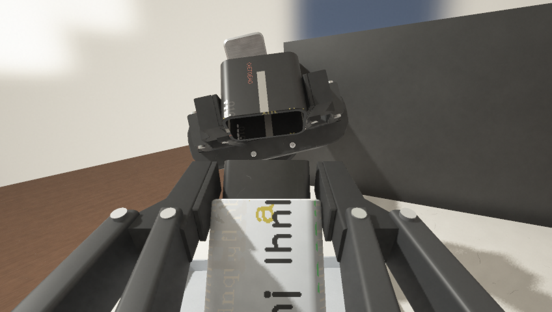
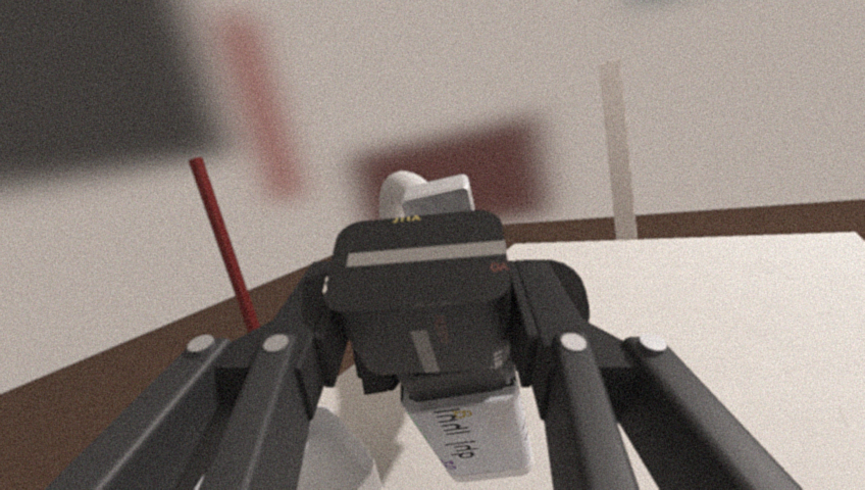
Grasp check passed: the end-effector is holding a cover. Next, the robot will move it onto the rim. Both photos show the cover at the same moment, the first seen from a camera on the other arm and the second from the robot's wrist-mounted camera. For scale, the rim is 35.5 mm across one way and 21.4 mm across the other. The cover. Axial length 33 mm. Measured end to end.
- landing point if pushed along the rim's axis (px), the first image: [265, 169]
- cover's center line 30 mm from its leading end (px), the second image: [418, 265]
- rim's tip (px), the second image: [446, 346]
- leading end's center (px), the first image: [266, 126]
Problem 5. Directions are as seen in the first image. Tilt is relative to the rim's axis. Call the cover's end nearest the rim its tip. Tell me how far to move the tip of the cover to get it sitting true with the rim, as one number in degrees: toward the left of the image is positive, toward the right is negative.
5°
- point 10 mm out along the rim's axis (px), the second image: [439, 330]
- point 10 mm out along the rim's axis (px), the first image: [267, 144]
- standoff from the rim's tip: 21.9 mm
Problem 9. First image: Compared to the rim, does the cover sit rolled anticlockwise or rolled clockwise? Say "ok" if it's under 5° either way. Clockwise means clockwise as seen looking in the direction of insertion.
ok
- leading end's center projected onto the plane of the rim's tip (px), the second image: [450, 364]
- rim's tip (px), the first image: [267, 165]
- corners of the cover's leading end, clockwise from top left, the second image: [372, 294], [500, 285], [511, 368], [361, 376]
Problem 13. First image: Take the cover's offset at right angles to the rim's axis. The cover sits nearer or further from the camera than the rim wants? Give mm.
Further, 7.4 mm.
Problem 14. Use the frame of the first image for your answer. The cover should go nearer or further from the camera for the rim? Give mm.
Nearer, 7.4 mm.
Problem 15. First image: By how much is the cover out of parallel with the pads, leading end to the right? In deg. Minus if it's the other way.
-7
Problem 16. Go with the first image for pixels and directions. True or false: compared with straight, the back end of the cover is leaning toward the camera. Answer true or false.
false
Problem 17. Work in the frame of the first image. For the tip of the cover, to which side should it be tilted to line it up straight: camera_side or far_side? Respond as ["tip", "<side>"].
["tip", "far_side"]
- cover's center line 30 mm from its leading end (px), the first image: [261, 78]
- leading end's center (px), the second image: [435, 327]
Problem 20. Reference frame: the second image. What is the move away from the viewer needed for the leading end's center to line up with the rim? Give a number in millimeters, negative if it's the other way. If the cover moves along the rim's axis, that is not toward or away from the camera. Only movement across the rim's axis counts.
+7.3
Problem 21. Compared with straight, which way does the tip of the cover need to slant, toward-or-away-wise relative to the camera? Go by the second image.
Toward the camera
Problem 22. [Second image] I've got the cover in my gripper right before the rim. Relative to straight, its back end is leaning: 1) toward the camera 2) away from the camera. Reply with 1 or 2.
1
